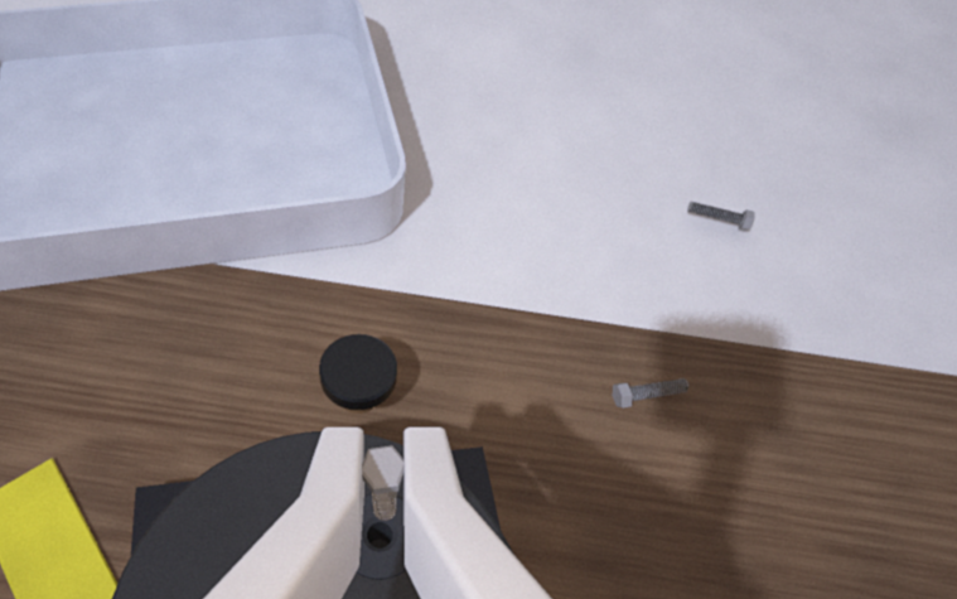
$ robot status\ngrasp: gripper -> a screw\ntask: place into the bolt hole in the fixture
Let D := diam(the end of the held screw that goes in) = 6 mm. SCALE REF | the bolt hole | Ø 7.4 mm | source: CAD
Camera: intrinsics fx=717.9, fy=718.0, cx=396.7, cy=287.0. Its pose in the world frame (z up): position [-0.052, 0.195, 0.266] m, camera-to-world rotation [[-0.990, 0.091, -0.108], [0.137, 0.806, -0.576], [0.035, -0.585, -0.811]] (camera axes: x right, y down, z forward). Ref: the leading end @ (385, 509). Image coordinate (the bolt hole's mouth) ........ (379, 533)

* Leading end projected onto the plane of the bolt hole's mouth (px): (383, 536)

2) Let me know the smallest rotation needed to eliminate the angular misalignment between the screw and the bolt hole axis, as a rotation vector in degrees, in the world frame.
[1, -2, 0]

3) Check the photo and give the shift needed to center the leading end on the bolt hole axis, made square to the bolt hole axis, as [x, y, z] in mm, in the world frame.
[0.9, -1.0, 0.0]
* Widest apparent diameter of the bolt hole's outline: 26 px
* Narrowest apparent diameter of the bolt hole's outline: 26 px
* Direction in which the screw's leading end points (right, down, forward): [0.00, 0.57, 0.82]

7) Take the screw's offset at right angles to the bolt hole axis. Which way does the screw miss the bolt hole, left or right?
right

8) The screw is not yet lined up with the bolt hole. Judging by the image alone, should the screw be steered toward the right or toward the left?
Toward the left
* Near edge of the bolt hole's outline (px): (379, 547)
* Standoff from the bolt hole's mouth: 23.3 mm
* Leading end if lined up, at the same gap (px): (381, 505)
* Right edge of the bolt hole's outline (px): (392, 534)
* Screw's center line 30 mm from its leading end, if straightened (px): (387, 464)

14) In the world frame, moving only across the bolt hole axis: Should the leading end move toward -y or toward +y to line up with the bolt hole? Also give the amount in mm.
-y, 1.0 mm

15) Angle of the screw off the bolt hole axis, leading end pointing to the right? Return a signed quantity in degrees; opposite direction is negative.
2

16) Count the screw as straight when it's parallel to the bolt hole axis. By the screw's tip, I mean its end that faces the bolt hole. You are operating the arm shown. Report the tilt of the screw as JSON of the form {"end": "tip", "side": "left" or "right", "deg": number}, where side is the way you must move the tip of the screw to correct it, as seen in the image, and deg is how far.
{"end": "tip", "side": "left", "deg": 2}
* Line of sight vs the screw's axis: 18°

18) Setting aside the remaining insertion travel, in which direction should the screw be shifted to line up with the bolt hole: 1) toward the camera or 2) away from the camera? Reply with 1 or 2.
2

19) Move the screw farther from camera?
Yes
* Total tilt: 2°
